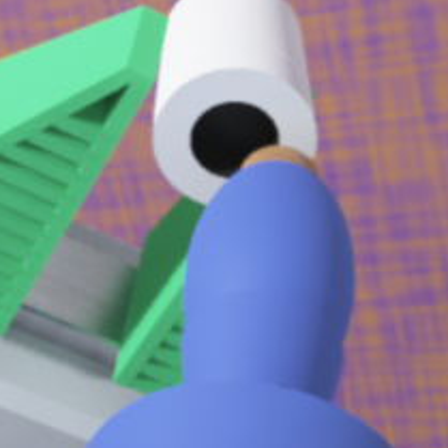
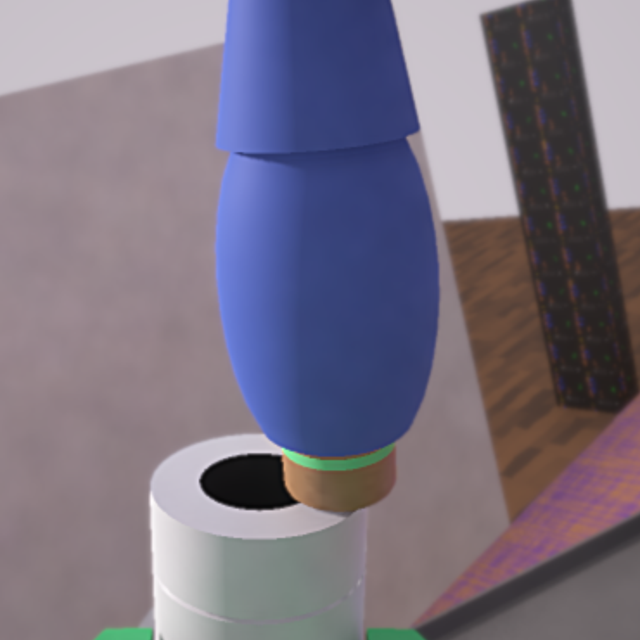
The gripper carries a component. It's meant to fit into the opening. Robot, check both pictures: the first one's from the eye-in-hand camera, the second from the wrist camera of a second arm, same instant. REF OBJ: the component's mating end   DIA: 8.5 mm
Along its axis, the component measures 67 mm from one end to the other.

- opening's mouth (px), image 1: (234, 141)
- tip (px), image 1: (280, 178)
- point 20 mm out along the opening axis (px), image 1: (237, 259)
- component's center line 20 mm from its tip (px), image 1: (267, 303)
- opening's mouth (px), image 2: (259, 479)
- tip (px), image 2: (340, 481)
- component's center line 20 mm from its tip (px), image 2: (323, 228)
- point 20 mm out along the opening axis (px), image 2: (259, 228)
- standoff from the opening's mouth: 0.6 mm
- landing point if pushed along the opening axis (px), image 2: (340, 488)
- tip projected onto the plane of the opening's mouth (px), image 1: (279, 175)

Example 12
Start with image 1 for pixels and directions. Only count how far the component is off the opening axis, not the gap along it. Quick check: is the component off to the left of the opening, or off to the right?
It's off to the right.

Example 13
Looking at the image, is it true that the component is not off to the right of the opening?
No

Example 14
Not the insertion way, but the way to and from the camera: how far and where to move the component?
4.6 mm closer to the camera

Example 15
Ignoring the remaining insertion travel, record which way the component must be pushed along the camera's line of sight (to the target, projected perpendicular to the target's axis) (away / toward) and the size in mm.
Toward, 4.6 mm

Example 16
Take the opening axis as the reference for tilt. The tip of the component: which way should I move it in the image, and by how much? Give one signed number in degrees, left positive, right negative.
6.1°

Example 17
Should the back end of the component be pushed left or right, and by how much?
Right, 6.1°

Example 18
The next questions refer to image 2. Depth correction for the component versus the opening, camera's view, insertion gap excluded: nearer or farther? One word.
farther

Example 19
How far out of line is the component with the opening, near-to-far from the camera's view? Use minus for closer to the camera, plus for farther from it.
-1.1 mm
